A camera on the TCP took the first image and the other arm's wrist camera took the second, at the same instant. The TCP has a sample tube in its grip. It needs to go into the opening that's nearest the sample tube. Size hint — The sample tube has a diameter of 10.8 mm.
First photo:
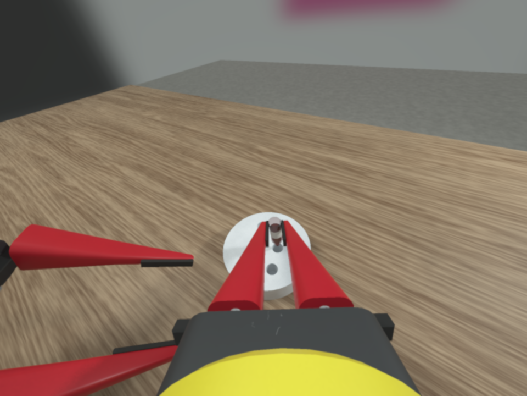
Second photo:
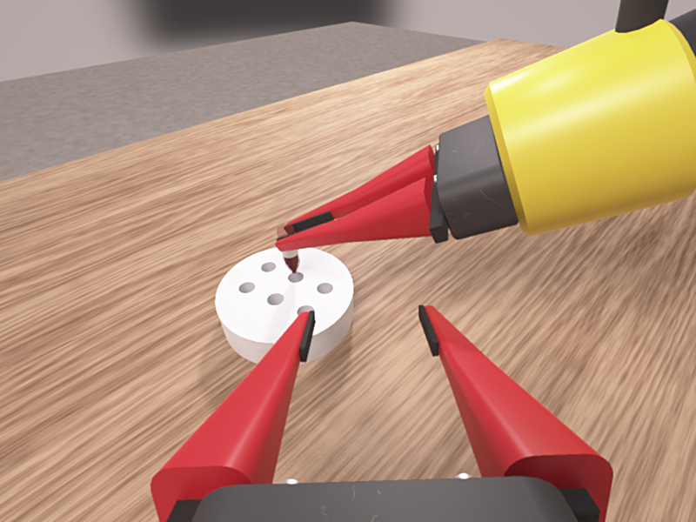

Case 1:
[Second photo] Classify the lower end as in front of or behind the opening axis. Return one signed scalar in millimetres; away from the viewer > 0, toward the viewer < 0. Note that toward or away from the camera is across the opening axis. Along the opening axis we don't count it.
1
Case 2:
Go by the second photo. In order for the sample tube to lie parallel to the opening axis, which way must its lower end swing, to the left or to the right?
left
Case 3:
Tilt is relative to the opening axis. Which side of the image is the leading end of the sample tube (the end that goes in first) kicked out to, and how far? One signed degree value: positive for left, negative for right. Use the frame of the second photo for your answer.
-3°
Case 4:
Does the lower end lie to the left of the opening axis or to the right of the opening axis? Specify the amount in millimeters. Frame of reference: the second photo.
0 mm
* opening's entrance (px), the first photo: (277, 247)
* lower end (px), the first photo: (277, 245)
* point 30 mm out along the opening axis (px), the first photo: (276, 230)
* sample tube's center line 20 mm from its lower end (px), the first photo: (276, 232)
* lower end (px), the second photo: (294, 272)
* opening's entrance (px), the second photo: (295, 277)
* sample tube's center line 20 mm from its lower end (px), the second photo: (289, 250)
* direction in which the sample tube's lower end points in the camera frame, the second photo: [0.06, 0.73, 0.68]
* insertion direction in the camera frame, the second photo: [0.01, 0.76, 0.65]
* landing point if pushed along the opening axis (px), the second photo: (295, 276)
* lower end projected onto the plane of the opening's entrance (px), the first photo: (277, 247)
